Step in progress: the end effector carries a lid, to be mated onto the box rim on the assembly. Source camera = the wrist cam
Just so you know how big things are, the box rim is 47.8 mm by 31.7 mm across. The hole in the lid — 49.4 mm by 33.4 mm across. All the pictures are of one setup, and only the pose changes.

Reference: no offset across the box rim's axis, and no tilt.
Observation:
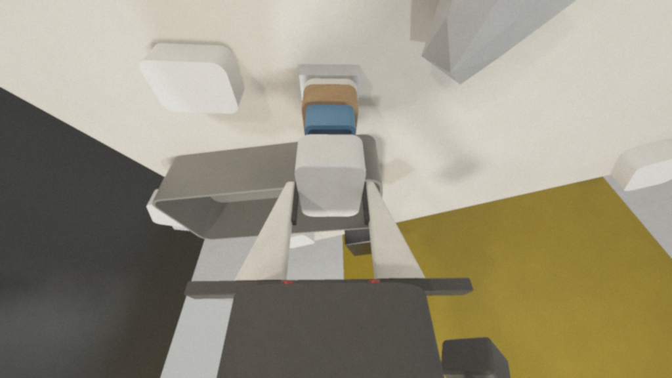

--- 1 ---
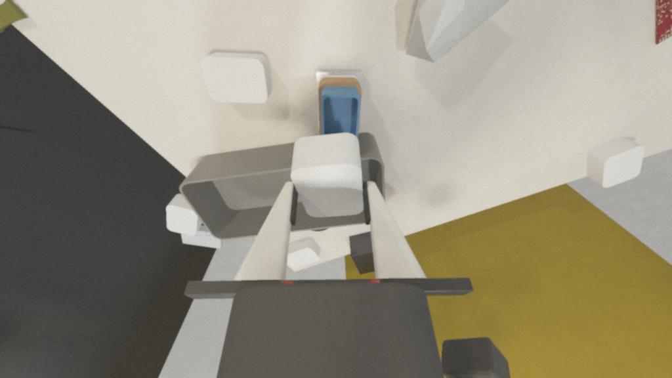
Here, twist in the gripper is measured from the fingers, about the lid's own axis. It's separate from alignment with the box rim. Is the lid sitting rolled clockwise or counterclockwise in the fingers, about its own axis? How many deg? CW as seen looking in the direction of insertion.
8° counterclockwise
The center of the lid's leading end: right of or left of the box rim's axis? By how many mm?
8.6 mm left
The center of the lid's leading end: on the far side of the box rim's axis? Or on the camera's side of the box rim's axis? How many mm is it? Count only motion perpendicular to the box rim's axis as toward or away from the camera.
2.6 mm to the far side
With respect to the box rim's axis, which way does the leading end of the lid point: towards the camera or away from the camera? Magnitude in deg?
16° towards
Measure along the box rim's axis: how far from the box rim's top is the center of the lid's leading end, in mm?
61.7 mm

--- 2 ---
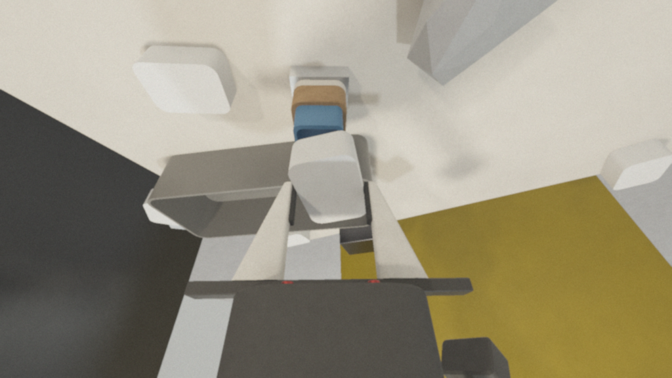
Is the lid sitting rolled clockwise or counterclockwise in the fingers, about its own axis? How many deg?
14° counterclockwise
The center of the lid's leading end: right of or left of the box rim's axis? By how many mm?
7.7 mm right
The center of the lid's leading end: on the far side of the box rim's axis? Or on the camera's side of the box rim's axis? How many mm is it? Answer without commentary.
0.7 mm to the camera's side
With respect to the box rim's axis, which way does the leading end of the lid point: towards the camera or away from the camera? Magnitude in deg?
9° away
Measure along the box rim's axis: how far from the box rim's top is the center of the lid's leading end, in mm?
15.1 mm

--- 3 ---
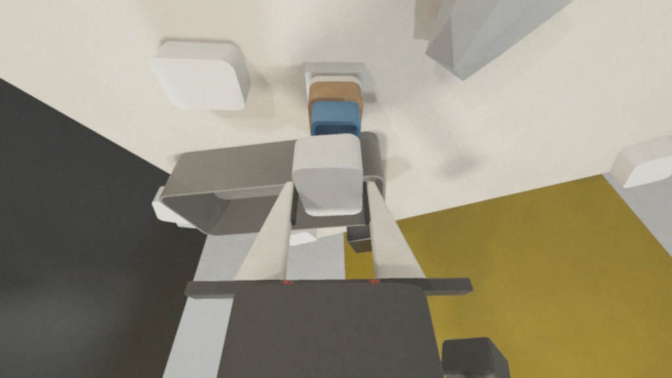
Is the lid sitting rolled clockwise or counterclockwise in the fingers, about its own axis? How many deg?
6° counterclockwise
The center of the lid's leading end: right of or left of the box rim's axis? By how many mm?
3.5 mm left
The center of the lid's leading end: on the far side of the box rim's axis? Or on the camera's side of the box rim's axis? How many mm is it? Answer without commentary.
1.6 mm to the camera's side
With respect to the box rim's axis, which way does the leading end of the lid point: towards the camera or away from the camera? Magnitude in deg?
2° towards
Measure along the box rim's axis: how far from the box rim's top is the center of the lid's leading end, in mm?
16.1 mm

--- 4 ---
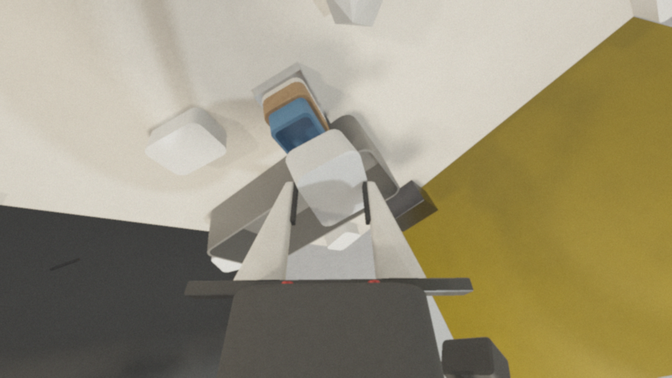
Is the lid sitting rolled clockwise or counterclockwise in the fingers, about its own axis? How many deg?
18° counterclockwise
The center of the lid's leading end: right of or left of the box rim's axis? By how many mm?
8.2 mm right
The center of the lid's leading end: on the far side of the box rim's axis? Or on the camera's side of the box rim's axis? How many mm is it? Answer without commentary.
2.4 mm to the camera's side
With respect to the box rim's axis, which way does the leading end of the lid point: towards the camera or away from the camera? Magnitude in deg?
3° away
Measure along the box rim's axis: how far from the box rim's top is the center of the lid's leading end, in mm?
33.3 mm

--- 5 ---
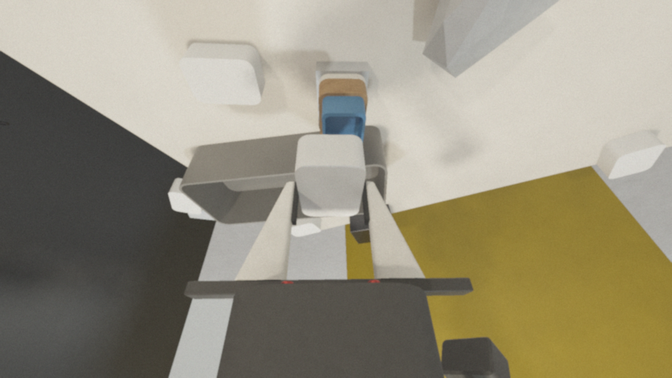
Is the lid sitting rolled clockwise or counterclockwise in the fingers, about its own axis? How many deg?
0°
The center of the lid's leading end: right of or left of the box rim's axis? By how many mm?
9.5 mm left
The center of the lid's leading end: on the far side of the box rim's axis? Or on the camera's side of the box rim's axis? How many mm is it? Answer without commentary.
11.2 mm to the camera's side
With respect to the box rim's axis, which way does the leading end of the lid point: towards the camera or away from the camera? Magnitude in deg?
0°
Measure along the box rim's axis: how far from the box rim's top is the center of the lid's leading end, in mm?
36.8 mm

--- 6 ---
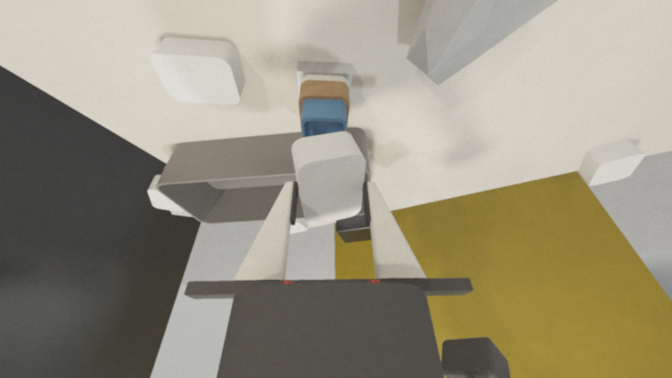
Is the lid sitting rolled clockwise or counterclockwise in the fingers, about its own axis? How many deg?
1° counterclockwise
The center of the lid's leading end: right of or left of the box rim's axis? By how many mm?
0.7 mm right
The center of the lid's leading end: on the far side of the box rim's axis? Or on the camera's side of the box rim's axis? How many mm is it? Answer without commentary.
7.8 mm to the camera's side
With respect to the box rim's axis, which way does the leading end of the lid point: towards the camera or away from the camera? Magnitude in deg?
11° away
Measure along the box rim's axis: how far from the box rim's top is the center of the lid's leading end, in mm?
31.1 mm

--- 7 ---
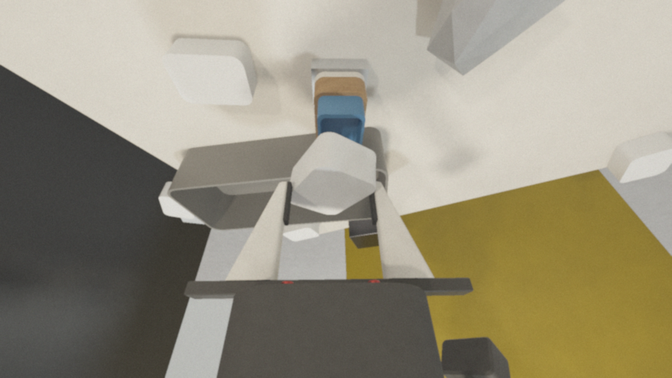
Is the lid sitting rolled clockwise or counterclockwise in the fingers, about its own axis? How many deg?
29° clockwise
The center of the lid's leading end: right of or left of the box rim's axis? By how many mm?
6.5 mm left
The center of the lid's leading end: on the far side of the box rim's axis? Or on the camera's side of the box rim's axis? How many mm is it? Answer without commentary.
4.4 mm to the camera's side
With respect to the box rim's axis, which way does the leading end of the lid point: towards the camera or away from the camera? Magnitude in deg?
6° towards
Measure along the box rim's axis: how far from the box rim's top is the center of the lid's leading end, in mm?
24.7 mm
